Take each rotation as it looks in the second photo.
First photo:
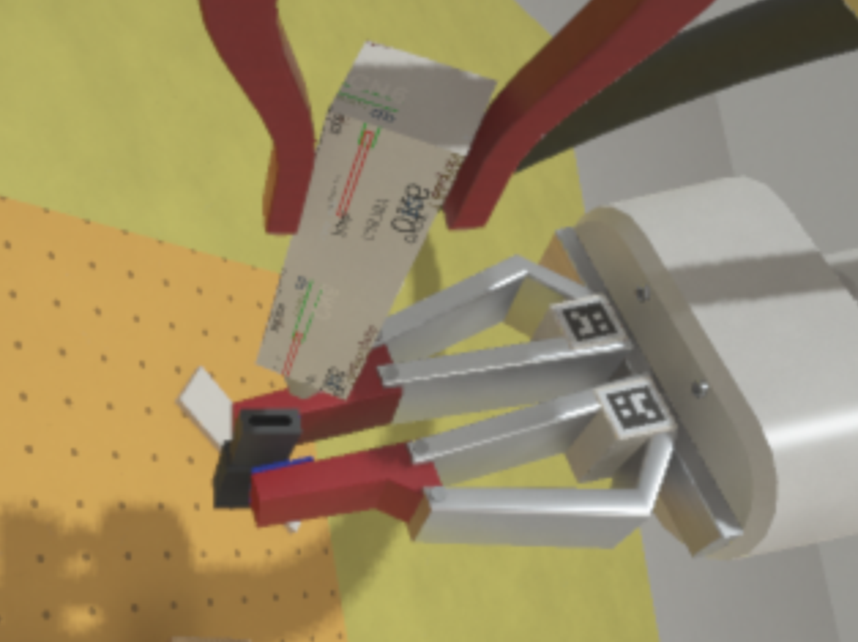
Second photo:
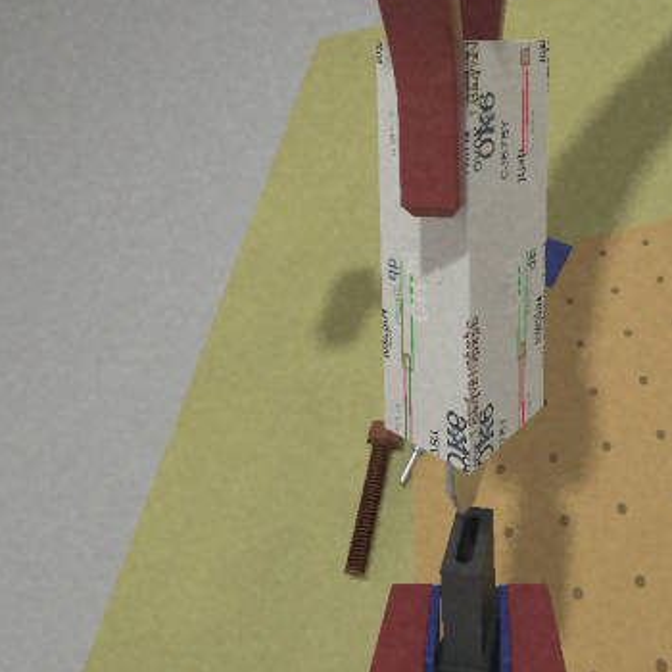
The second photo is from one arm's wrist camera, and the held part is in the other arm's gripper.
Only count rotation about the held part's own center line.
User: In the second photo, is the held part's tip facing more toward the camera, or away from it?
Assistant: Away

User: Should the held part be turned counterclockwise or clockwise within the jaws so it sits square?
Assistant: Counterclockwise
